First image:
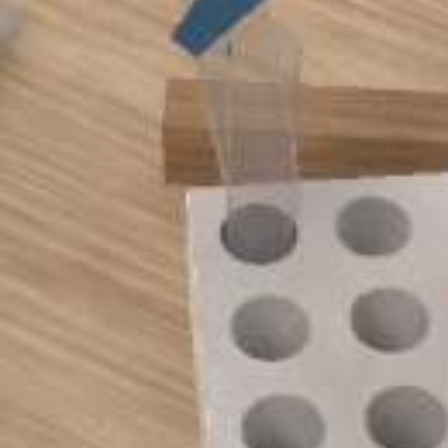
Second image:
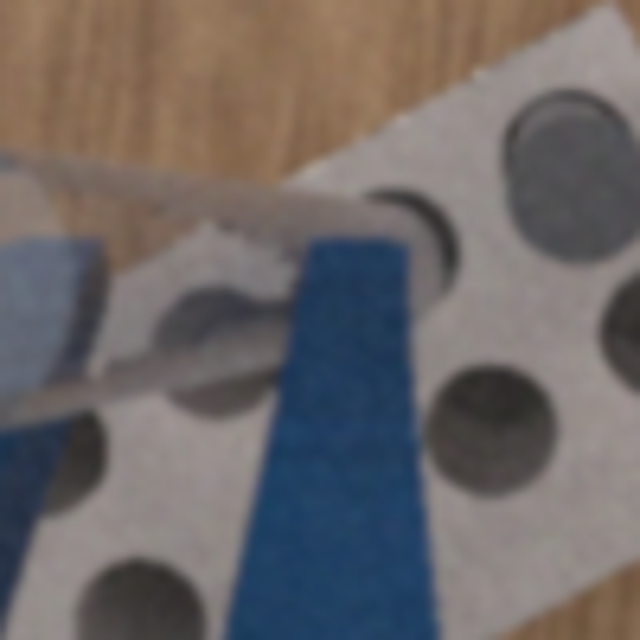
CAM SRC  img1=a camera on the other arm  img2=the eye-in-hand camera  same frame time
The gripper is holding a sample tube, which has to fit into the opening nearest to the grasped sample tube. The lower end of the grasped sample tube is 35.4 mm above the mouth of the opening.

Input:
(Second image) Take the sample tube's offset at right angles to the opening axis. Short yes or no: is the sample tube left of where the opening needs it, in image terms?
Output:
No
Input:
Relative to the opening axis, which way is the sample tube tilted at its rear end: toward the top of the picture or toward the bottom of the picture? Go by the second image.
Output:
up
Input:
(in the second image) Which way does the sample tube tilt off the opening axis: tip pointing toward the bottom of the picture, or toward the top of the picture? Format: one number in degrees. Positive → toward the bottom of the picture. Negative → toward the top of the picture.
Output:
6
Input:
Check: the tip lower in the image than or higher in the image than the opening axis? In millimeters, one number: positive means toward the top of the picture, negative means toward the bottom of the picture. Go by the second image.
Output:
2
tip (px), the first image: [266, 202]
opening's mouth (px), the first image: [270, 327]
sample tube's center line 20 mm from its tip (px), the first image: [251, 132]
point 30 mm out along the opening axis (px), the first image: [274, 231]
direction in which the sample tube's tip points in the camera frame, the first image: [0.12, 0.48, 0.87]
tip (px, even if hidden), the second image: [377, 270]
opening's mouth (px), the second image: [393, 255]
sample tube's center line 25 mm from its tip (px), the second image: [316, 273]
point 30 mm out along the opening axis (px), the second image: [368, 288]
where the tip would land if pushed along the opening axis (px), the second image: [405, 235]
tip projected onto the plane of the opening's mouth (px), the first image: [262, 318]
